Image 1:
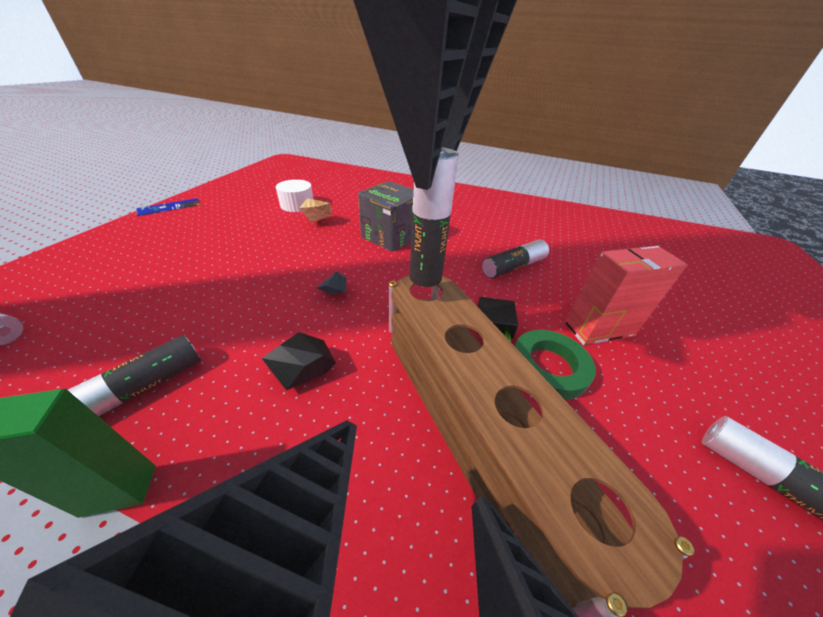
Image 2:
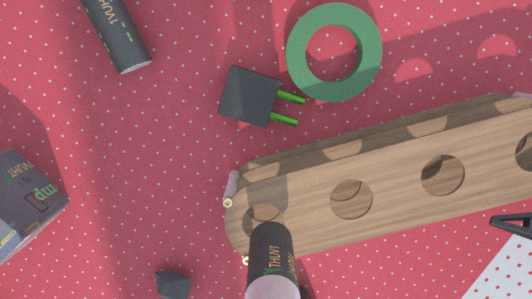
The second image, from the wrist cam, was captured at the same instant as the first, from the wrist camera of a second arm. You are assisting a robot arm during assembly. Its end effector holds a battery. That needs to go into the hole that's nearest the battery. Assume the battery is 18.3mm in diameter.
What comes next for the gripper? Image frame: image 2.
Shift the battery 0.0035 m left and 0.0019 m to the near side. Then push it straight in.
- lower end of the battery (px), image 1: x=425, y=277
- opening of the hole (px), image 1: x=426, y=290
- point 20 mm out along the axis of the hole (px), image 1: x=428, y=261
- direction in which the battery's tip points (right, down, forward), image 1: [-0.05, 0.75, 0.66]
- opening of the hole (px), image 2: x=262, y=223
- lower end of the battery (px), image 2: x=270, y=240
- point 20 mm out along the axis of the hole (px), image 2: x=262, y=245
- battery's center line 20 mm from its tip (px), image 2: x=271, y=266
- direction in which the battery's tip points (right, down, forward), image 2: [0.00, -0.26, 0.97]
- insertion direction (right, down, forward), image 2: [0.00, -0.26, 0.97]
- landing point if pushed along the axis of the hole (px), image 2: x=270, y=227
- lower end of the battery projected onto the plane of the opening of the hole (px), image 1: x=424, y=294
